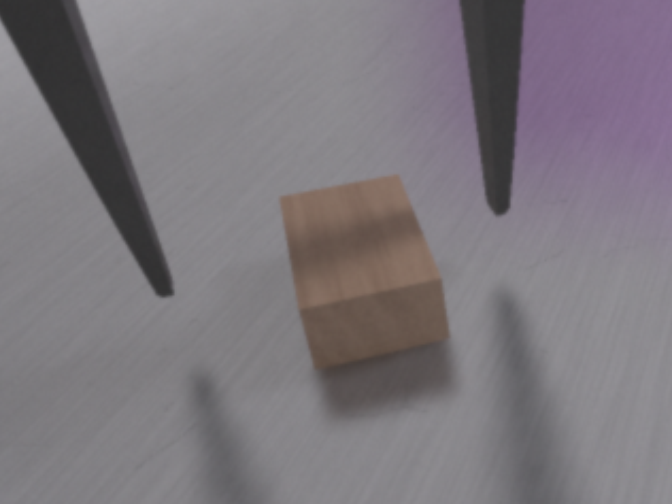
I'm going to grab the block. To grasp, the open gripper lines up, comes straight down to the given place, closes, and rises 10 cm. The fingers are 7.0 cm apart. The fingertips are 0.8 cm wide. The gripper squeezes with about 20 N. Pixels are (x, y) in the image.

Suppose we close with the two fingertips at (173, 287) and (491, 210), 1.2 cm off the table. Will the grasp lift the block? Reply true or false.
true
